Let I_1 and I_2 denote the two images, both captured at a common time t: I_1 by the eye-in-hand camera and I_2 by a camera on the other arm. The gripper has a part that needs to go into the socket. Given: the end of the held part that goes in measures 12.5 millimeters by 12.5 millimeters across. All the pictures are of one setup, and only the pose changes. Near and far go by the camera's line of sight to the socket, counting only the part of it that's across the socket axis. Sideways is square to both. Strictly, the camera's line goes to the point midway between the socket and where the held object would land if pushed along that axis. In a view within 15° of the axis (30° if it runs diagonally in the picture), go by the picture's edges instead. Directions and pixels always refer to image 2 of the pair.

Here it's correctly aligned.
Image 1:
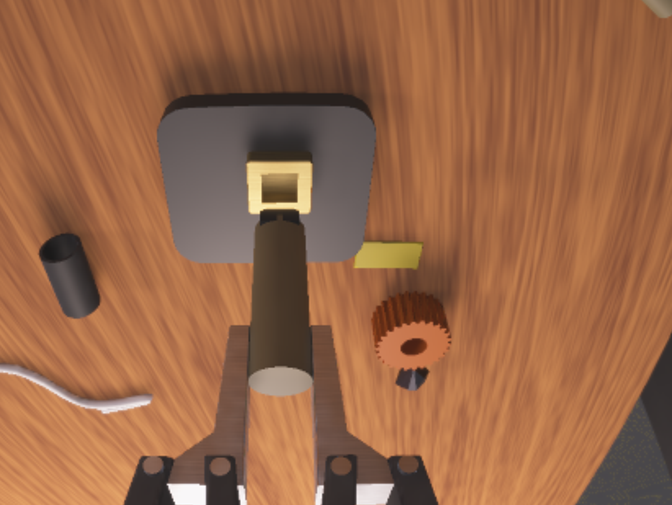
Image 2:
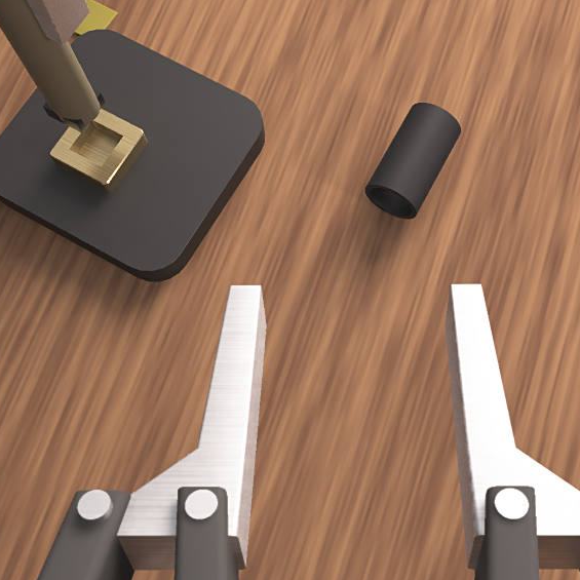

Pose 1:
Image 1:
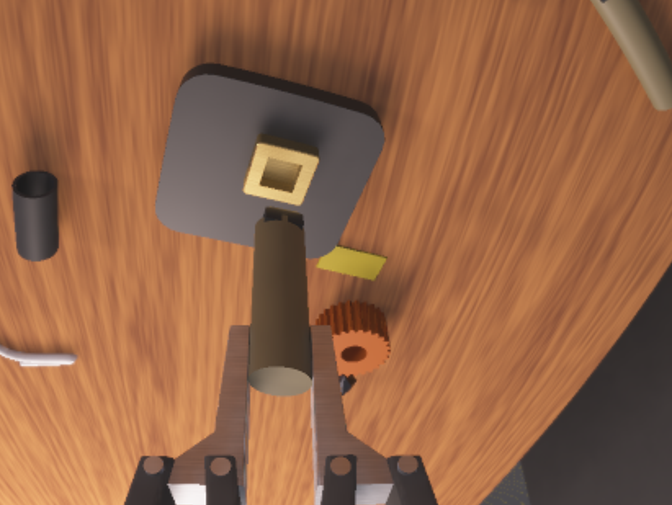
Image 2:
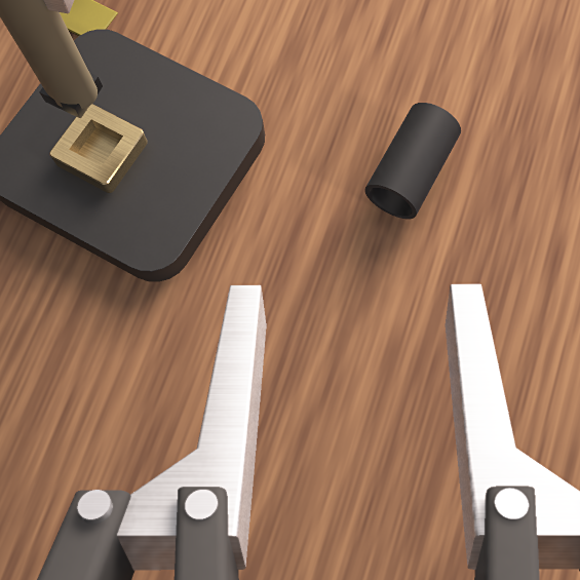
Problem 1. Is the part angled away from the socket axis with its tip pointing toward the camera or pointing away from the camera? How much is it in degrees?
0°

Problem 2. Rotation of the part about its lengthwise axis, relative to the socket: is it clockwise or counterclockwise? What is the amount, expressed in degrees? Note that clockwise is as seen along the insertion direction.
2° counterclockwise
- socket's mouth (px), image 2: (96, 142)
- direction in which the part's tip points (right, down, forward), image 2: [-0.01, 0.32, 0.95]

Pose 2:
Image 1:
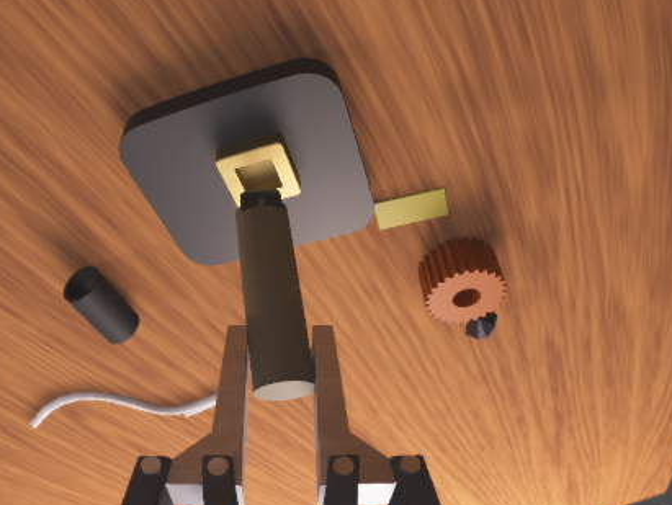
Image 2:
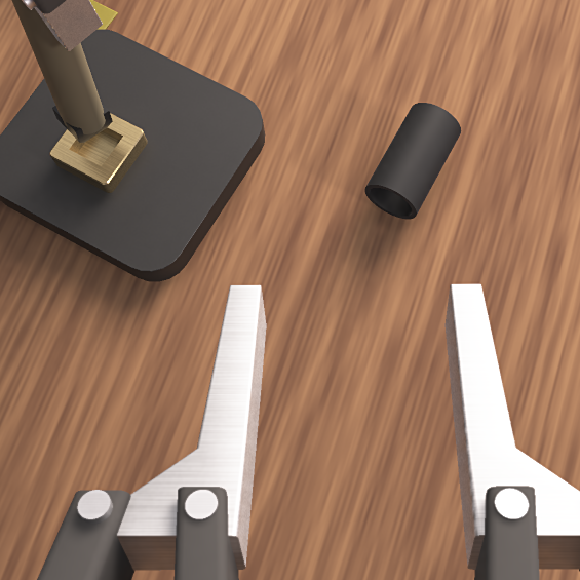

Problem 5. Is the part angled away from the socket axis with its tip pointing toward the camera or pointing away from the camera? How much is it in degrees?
6° toward

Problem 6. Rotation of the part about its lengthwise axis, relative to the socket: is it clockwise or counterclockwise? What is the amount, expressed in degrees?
18° clockwise
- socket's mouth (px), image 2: (96, 142)
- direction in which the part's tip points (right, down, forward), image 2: [-0.04, 0.45, 0.89]

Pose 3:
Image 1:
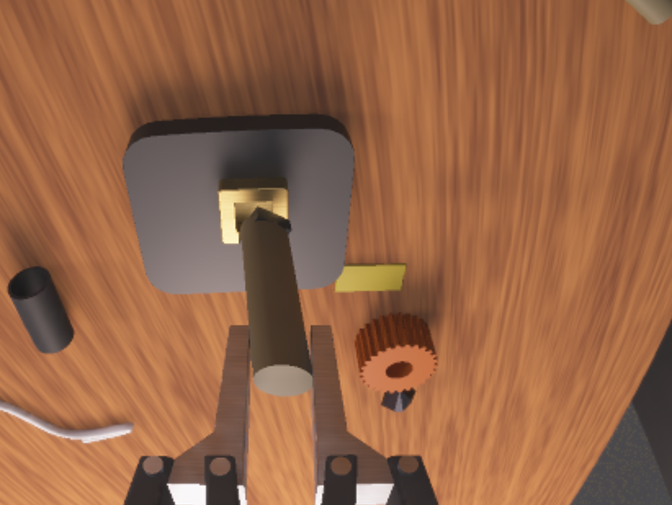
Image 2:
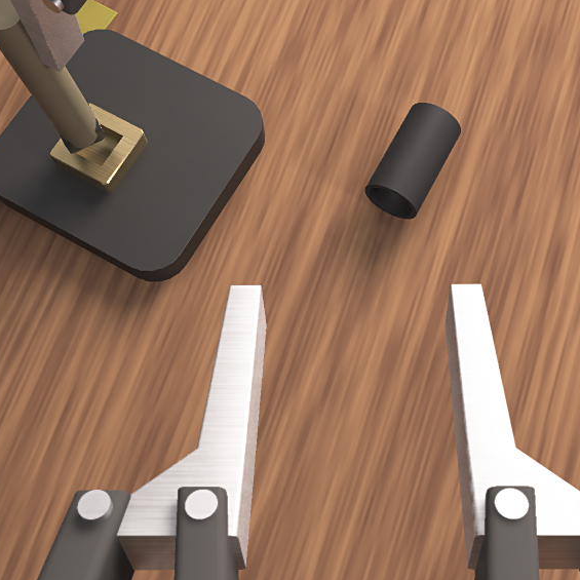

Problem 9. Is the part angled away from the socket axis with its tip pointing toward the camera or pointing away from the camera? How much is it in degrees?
2° toward

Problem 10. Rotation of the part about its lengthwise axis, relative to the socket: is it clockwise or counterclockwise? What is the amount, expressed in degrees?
32° clockwise
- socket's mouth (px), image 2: (96, 142)
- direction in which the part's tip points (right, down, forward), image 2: [0.04, 0.34, 0.94]

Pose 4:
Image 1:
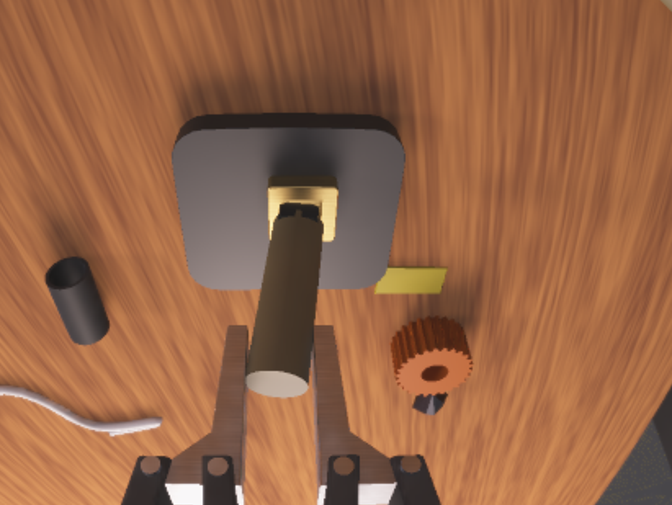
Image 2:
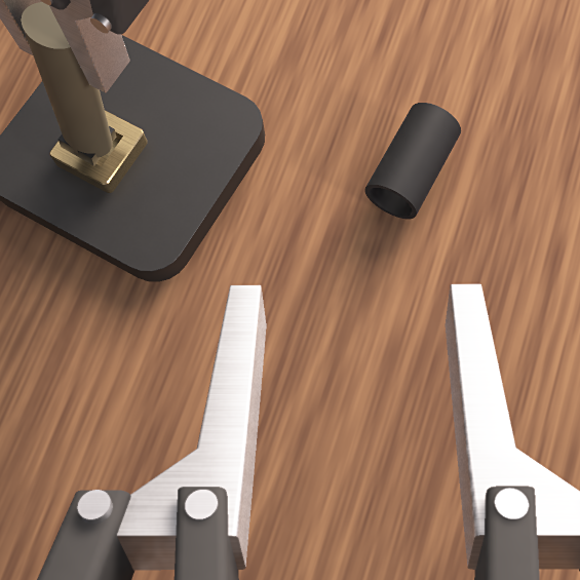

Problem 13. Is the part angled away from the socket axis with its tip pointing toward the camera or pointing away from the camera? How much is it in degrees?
4° away

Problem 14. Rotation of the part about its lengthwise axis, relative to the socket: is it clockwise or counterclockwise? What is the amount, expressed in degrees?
0°
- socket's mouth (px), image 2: (96, 142)
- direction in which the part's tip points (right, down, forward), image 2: [-0.14, 0.31, 0.94]
